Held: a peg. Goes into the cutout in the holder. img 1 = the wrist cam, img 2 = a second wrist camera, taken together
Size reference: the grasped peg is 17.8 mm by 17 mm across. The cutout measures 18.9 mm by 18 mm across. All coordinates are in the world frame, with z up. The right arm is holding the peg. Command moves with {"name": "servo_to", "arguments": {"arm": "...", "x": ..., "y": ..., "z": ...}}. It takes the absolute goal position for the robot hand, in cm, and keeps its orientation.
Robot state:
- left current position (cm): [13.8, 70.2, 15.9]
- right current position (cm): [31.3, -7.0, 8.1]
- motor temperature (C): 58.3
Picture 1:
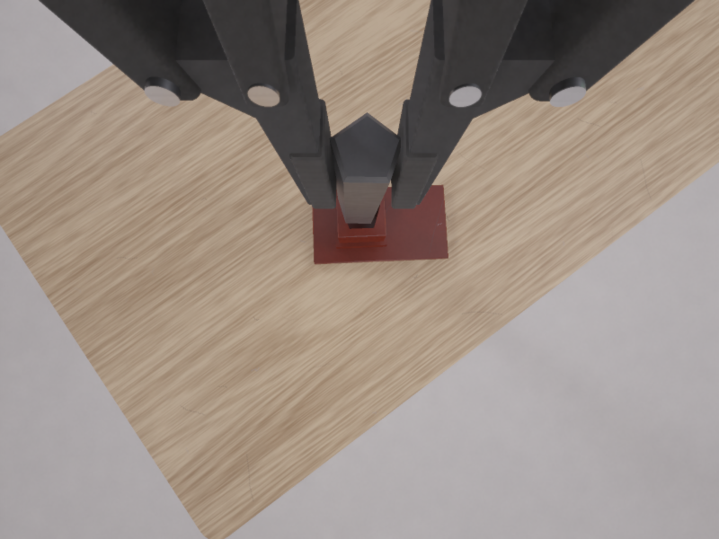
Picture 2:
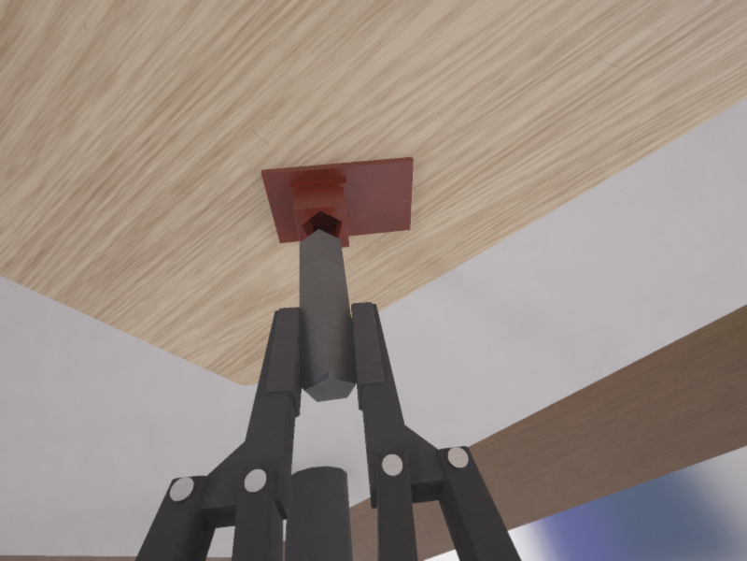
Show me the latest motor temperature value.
58.3 C
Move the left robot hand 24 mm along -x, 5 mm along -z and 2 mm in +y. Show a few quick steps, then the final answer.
Now at [13.8, 70.2, 15.9]
Move by [-2.4, 0.2, -0.5]
x: 13.8 - 2.4 = 11.4
y: 70.2 + 0.2 = 70.4
z: 15.9 - 0.5 = 15.4
Answer: {"name": "servo_to", "arguments": {"arm": "left", "x": 11.4, "y": 70.4, "z": 15.4}}
